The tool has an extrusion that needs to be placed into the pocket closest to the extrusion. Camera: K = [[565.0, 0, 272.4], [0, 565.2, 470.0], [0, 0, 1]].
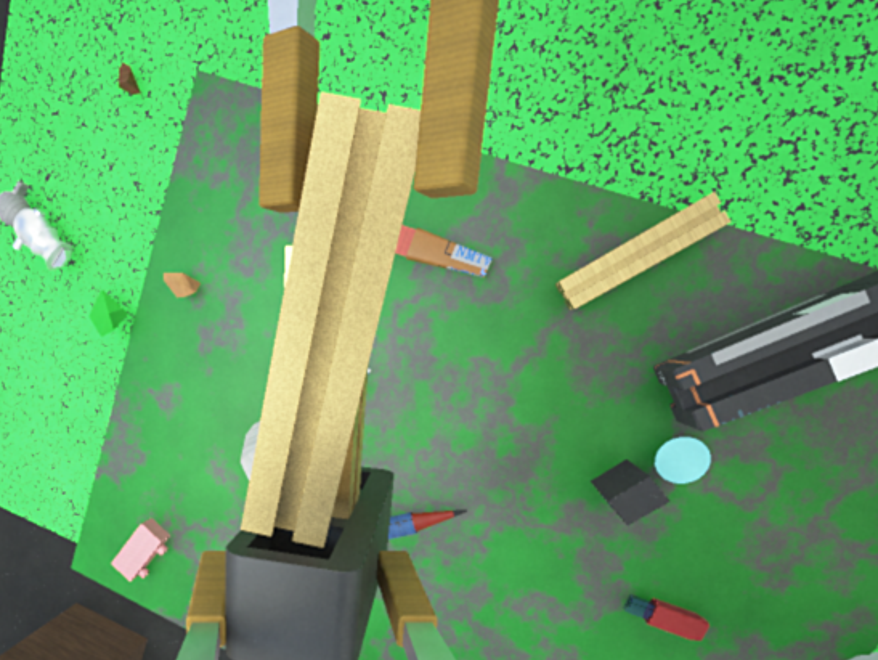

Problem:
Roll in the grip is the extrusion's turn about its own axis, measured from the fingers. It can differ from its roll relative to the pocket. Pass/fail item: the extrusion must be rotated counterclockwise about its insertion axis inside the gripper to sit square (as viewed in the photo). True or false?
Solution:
False
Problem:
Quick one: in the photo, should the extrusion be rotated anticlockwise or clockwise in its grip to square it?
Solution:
It should be rotated clockwise in its grip.
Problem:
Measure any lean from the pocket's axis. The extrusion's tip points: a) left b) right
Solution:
a
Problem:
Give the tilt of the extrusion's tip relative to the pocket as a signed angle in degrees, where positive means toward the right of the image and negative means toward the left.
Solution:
-9.3°
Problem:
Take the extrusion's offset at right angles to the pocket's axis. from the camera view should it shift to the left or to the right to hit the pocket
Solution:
to the right
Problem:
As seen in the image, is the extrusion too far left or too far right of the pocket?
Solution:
Too far left
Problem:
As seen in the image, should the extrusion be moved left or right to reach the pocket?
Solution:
Right
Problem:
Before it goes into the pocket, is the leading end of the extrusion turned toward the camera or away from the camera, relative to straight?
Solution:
away
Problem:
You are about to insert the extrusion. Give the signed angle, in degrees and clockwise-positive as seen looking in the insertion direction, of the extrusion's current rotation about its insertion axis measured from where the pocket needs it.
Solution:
-10.9°
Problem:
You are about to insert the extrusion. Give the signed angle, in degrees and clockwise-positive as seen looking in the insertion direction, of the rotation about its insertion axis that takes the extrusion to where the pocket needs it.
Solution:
+10.9°
